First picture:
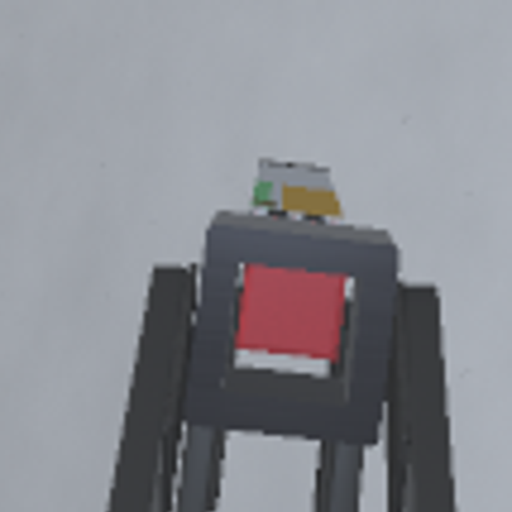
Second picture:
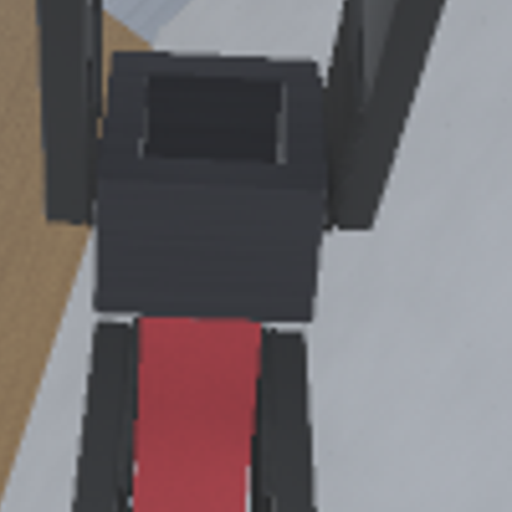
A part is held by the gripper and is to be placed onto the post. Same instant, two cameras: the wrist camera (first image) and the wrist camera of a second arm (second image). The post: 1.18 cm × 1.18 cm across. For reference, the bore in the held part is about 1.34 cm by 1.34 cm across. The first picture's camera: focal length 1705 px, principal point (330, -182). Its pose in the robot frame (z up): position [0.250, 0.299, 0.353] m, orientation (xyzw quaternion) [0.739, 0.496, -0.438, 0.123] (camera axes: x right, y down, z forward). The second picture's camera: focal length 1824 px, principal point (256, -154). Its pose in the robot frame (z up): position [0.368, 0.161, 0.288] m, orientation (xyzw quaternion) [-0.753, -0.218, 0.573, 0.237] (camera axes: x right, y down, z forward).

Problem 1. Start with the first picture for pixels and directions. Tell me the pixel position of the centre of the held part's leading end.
(292, 311)
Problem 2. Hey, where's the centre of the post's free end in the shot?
(292, 304)
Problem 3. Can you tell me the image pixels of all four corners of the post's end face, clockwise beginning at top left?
(254, 254), (341, 264), (330, 354), (243, 343)
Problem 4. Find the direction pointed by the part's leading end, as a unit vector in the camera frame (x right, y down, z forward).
[-0.03, 0.13, 0.99]
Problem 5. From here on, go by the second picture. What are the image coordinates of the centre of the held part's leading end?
(205, 248)
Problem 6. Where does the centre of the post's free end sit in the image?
(205, 247)
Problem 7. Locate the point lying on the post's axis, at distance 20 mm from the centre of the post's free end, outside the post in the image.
(216, 82)
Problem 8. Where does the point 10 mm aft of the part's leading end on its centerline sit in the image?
(211, 167)
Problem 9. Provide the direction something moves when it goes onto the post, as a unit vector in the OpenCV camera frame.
[-0.06, 0.88, 0.46]
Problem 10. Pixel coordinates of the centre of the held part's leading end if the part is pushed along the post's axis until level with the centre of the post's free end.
(205, 252)
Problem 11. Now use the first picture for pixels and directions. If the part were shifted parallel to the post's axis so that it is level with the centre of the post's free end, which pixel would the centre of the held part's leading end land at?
(292, 310)
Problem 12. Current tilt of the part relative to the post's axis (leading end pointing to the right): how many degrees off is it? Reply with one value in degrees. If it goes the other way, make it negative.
0.0
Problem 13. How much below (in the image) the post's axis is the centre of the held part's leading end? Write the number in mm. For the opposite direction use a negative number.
0.8
